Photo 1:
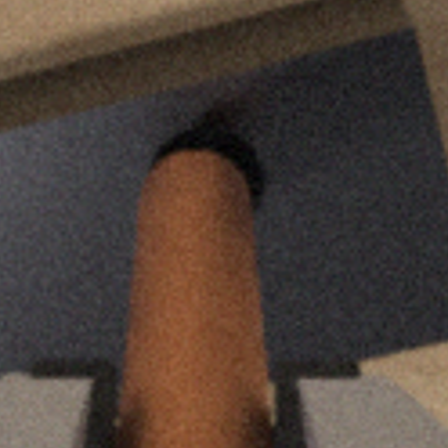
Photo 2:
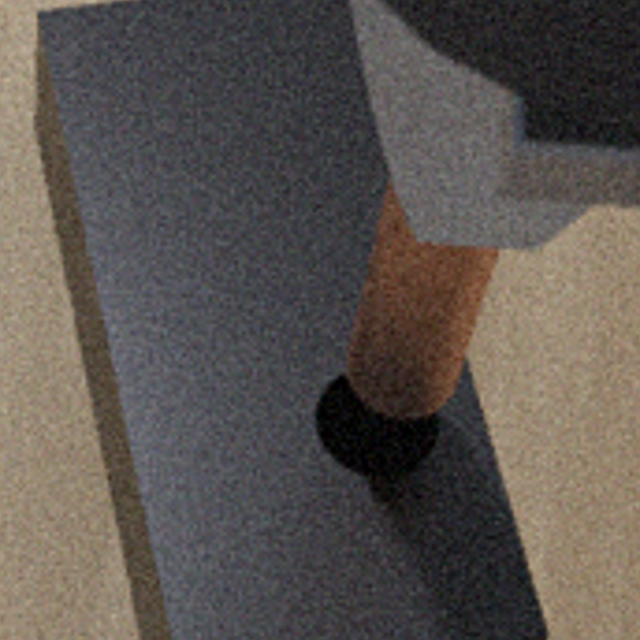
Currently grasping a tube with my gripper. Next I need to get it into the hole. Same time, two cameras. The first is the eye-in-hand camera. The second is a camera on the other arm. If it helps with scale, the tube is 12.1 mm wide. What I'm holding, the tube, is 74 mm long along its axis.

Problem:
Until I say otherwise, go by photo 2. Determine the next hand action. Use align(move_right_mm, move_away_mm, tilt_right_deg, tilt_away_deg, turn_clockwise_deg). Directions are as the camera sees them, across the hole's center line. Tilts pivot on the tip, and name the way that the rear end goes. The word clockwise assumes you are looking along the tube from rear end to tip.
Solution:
align(-1.1, -1.4, 0, 1, 0)
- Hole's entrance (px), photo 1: [206, 182]
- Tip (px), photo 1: [195, 203]
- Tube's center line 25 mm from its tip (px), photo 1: [195, 296]
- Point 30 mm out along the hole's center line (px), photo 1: [201, 285]
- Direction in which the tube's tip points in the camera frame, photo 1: [0.00, -0.30, 0.95]
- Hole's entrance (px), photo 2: [376, 421]
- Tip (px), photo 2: [402, 367]
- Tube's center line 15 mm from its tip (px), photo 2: [421, 300]
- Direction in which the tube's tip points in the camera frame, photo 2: [-0.08, 0.54, 0.84]
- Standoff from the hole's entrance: 10.7 mm
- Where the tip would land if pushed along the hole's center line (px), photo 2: [389, 413]
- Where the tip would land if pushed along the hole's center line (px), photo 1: [197, 170]
